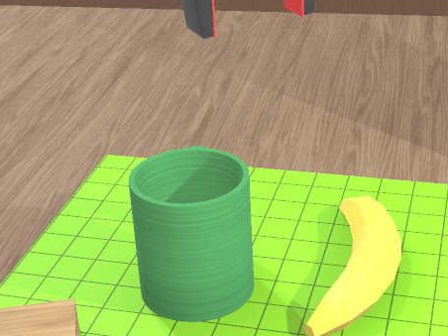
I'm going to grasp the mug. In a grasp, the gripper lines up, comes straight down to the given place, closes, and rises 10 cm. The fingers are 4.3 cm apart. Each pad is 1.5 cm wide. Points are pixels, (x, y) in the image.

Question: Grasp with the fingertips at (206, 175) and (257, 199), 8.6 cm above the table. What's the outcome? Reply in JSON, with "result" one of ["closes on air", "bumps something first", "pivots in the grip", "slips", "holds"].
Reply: {"result": "closes on air"}
